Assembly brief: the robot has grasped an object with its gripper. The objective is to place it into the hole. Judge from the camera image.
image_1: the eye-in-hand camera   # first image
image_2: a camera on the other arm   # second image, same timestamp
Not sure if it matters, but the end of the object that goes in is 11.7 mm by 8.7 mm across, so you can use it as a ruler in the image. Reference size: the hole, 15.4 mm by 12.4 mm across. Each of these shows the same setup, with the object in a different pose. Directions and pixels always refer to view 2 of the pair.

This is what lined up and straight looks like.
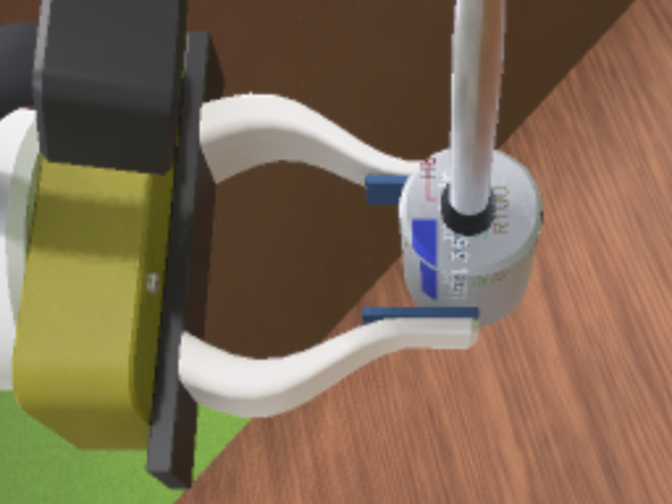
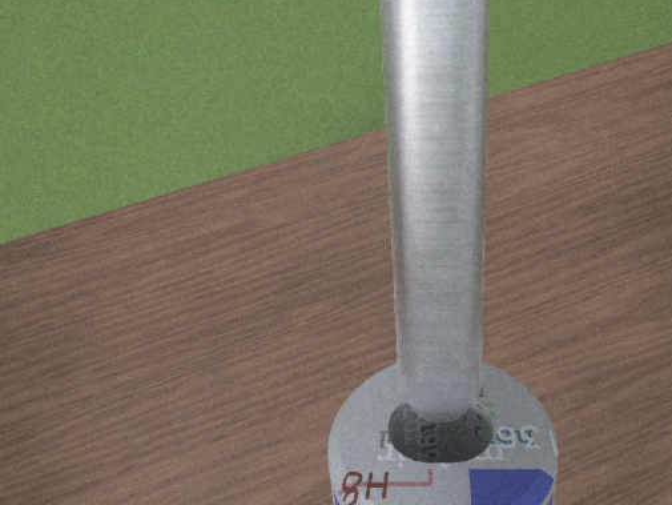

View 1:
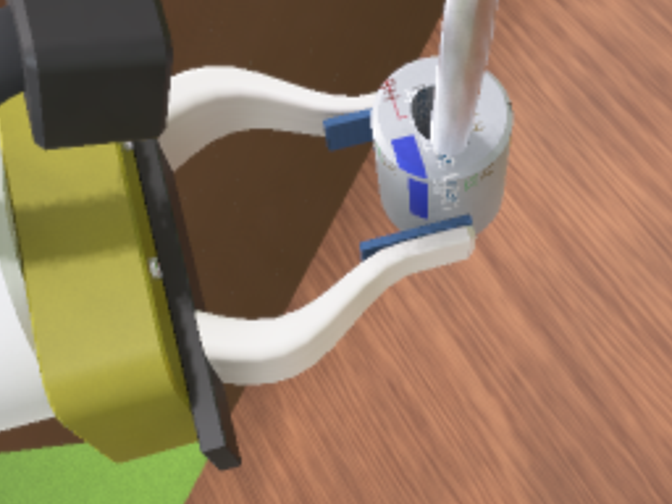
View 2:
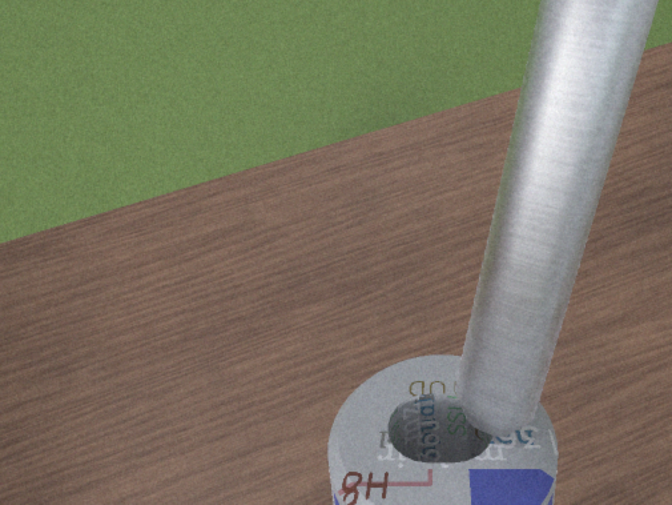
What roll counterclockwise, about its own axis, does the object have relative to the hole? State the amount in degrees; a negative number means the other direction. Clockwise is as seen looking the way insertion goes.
-17
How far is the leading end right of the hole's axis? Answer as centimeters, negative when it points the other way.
0.71
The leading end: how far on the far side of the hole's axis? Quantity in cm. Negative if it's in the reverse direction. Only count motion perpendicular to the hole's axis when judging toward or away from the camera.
0.07

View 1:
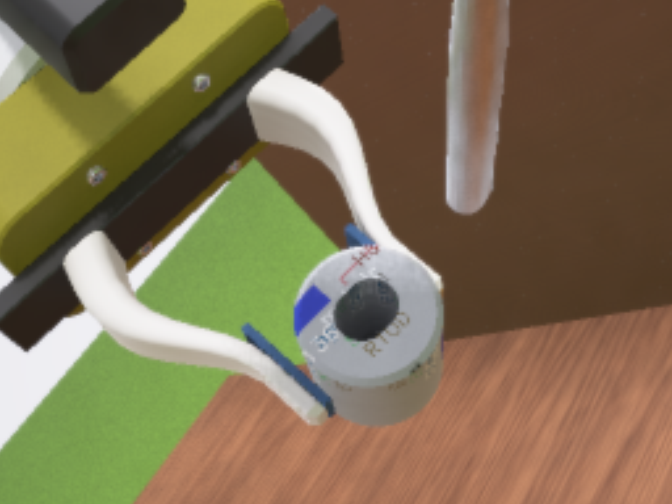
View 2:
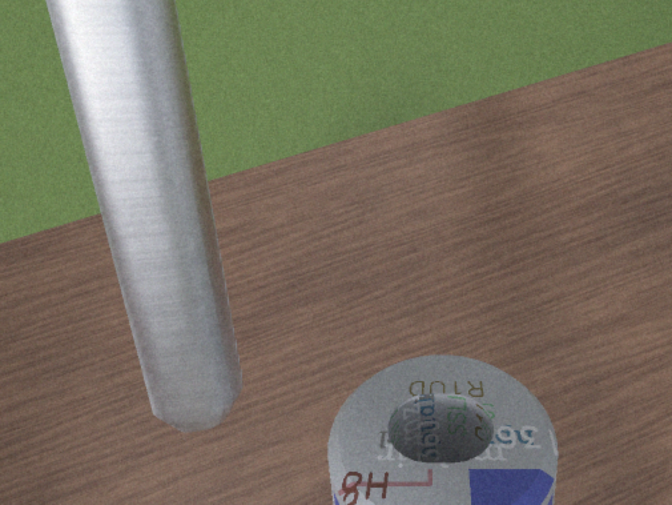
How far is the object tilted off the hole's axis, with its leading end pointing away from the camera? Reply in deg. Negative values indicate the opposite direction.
0
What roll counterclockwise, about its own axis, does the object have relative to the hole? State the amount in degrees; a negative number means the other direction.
13
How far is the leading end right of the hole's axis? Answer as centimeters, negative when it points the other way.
-3.26
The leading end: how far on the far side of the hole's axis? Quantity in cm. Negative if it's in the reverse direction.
1.07

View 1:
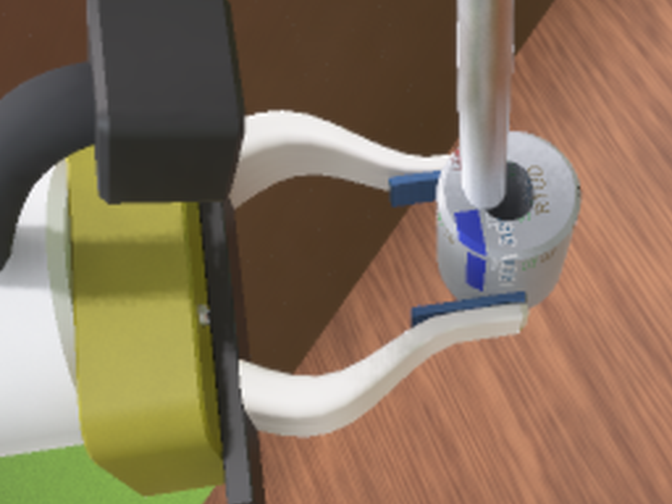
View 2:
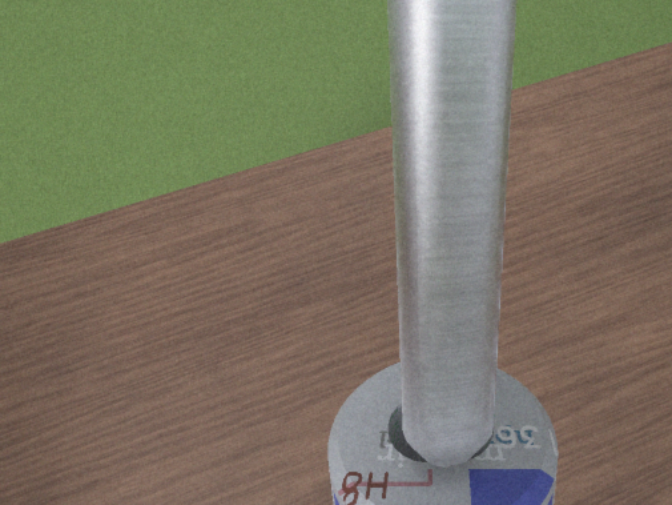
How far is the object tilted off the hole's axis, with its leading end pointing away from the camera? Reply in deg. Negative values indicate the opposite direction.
2
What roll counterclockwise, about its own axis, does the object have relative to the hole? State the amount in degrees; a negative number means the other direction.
11
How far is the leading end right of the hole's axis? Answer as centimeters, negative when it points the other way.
0.10
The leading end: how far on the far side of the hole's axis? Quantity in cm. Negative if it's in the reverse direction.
-0.57

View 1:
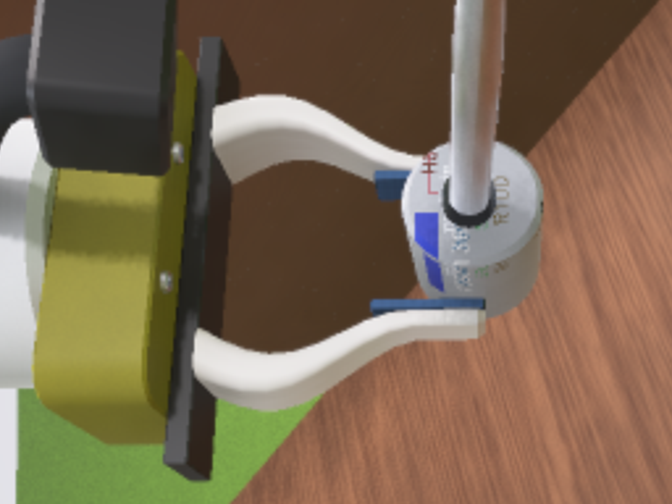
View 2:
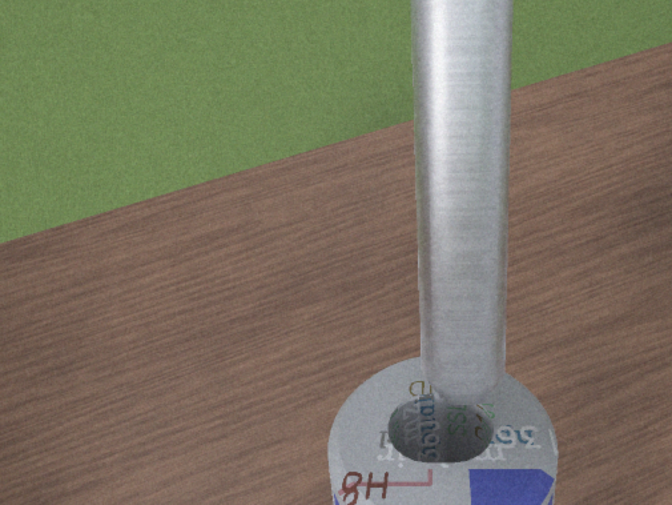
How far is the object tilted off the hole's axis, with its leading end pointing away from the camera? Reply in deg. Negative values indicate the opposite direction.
-4
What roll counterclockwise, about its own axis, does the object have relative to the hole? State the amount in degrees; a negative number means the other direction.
0
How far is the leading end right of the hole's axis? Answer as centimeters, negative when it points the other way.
0.33
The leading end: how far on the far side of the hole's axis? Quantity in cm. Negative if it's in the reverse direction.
0.02

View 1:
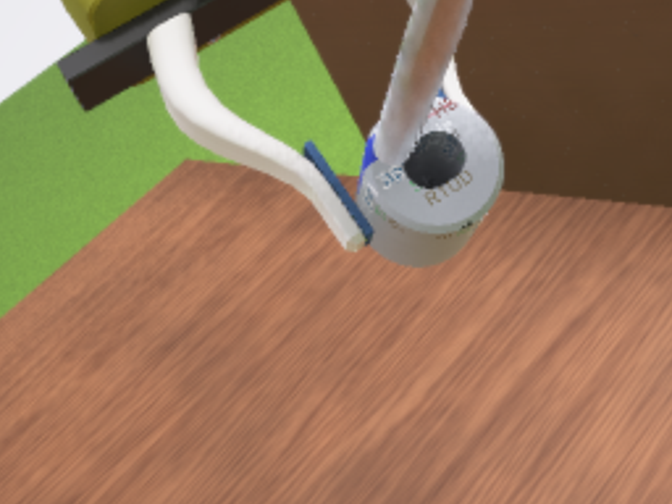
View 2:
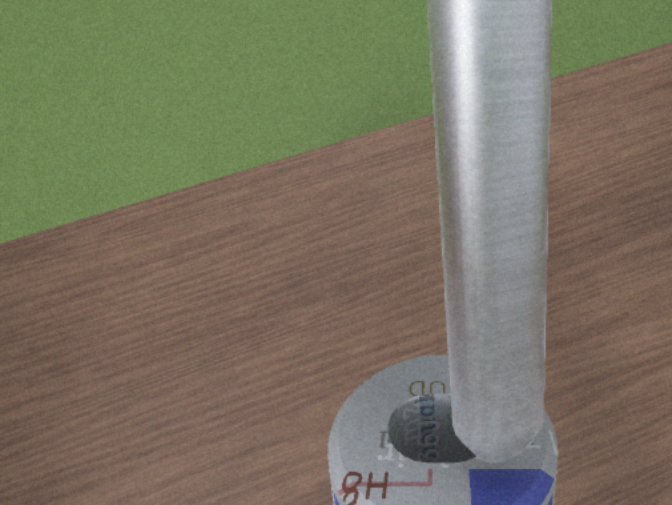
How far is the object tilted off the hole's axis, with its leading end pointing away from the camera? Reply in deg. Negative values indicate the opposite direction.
1
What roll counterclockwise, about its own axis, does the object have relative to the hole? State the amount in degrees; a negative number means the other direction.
23
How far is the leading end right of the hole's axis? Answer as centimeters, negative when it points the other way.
0.79
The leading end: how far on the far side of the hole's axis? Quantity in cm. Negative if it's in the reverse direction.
-0.59
